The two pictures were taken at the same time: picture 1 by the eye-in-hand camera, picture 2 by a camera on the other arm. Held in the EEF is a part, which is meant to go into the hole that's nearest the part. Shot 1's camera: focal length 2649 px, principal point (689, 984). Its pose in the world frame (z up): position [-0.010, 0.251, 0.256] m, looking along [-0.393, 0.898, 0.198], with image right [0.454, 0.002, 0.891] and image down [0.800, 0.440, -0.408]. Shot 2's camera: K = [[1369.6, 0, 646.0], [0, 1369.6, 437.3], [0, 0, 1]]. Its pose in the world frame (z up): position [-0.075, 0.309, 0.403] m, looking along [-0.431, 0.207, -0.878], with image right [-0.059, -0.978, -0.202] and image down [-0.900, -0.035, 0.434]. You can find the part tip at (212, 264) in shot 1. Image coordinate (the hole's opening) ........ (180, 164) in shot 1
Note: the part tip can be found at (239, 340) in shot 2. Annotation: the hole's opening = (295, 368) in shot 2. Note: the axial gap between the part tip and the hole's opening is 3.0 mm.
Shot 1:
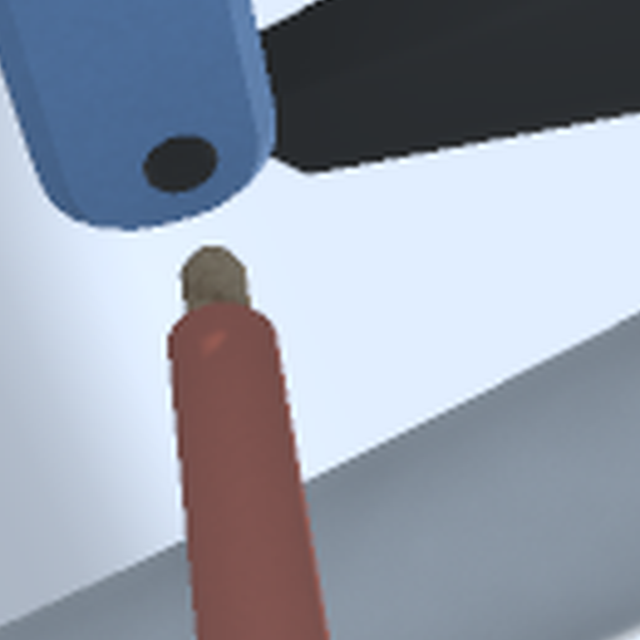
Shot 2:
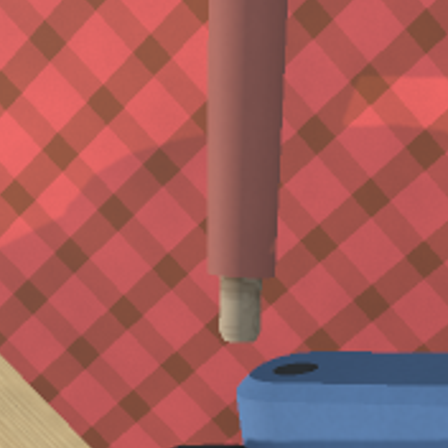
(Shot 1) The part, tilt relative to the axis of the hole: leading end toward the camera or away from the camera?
Away
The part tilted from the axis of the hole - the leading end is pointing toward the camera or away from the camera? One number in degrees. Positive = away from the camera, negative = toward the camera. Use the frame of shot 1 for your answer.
+6
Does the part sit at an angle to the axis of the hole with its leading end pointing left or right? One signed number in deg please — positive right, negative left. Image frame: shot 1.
+9
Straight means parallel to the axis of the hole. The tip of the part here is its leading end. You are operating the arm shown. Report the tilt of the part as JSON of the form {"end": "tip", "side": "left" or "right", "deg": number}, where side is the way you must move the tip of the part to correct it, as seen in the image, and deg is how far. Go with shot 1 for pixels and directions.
{"end": "tip", "side": "left", "deg": 9}
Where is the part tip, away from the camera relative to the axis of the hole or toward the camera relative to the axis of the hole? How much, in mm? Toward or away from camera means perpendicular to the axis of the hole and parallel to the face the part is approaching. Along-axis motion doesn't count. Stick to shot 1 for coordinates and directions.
5.9 mm away
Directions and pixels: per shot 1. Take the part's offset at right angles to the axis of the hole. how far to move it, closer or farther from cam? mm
closer, 5.9 mm
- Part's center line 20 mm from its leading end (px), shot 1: (244, 502)
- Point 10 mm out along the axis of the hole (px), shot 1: (225, 284)
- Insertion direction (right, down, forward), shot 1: [-0.35, -0.84, 0.41]
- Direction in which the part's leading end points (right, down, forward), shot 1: [-0.19, -0.84, 0.51]
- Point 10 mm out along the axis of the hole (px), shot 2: (283, 275)
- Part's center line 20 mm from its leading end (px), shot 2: (244, 146)
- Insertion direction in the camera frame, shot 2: [0.04, 0.95, 0.32]
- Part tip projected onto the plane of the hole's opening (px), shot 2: (243, 368)
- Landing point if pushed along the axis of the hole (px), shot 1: (199, 229)
